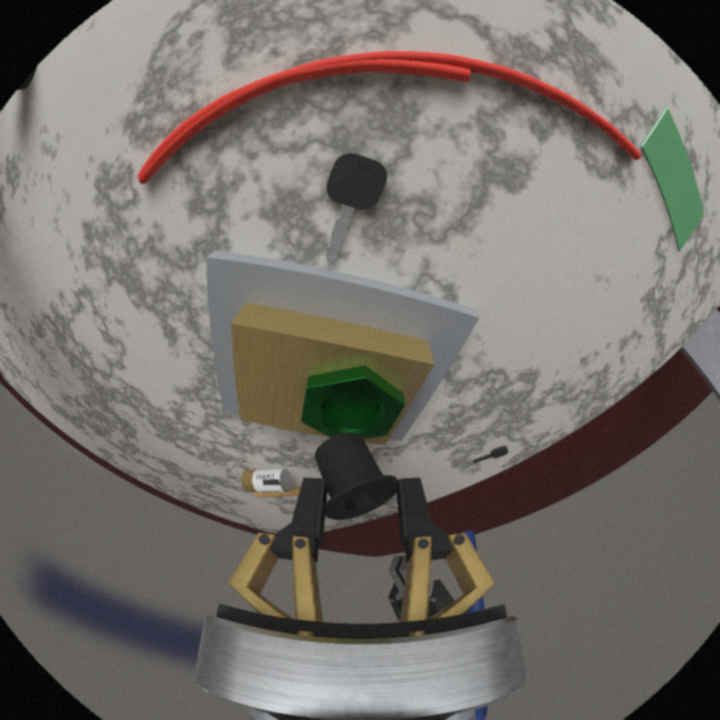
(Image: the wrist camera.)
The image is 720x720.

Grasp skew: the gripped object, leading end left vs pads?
Yes

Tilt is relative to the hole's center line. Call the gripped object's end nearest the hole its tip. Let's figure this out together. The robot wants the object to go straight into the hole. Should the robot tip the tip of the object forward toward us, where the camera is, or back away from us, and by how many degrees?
Forward toward us, 6 degrees.

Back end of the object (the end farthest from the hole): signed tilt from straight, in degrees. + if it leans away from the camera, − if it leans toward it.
-6°

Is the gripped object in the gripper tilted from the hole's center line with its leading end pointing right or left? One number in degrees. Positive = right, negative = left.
-23

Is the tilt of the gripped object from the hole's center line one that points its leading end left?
Yes

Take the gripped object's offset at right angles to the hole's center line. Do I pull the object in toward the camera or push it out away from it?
Pull it in toward the camera, 13.1 mm.

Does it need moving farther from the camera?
No.
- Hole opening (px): (350, 415)
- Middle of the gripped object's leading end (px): (339, 450)
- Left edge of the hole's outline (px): (320, 413)
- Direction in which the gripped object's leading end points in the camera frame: [-0.40, -0.57, 0.72]
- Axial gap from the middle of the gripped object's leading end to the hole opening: 14.2 mm
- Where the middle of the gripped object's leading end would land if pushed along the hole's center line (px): (340, 428)
